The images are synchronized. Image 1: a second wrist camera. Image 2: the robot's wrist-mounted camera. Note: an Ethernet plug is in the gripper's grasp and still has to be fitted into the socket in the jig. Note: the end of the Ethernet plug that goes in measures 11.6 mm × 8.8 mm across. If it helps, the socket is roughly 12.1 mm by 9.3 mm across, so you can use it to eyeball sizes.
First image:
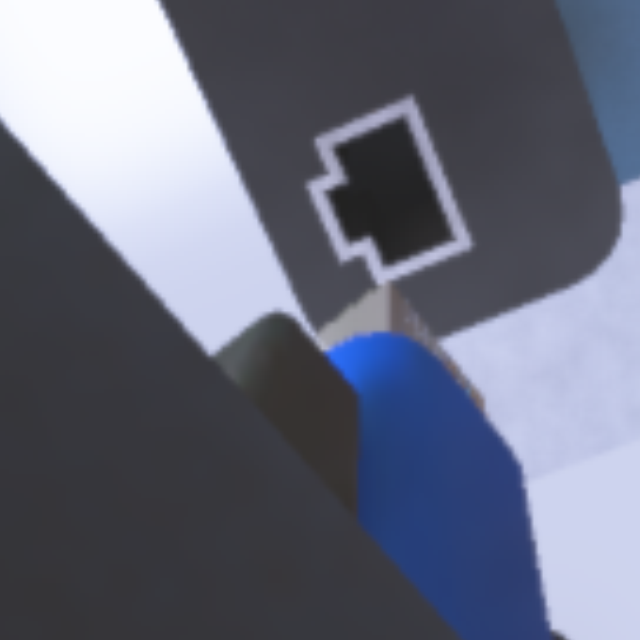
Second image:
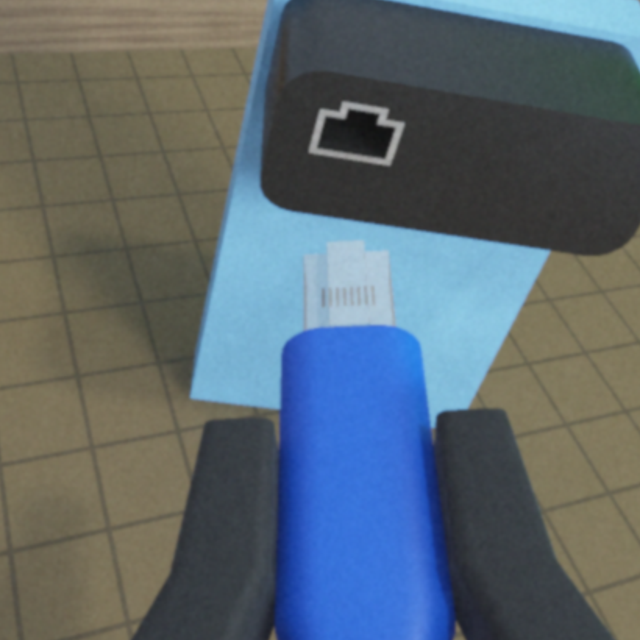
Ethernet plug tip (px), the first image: (401, 364)
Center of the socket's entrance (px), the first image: (394, 193)
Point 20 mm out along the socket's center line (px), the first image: (397, 269)
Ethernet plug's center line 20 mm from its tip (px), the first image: (405, 485)
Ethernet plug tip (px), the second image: (346, 268)
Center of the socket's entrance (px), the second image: (356, 137)
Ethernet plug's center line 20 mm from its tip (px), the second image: (352, 387)
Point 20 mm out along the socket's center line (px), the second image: (361, 219)
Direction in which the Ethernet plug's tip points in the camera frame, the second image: [0.00, -0.63, 0.78]
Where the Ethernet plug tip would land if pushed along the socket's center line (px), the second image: (339, 129)
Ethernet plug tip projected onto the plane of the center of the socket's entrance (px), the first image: (396, 229)

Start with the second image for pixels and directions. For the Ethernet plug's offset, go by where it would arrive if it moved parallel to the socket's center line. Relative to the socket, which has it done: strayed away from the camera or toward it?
toward

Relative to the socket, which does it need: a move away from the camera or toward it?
away

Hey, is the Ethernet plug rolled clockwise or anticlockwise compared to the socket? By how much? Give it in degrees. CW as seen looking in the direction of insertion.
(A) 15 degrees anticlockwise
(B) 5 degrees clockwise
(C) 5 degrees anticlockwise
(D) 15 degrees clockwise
A

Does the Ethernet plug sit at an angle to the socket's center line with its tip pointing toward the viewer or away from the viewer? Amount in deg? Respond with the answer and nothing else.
0 degrees

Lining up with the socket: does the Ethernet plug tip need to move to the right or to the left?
Right

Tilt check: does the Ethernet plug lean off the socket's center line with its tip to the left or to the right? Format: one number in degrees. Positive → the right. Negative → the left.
0
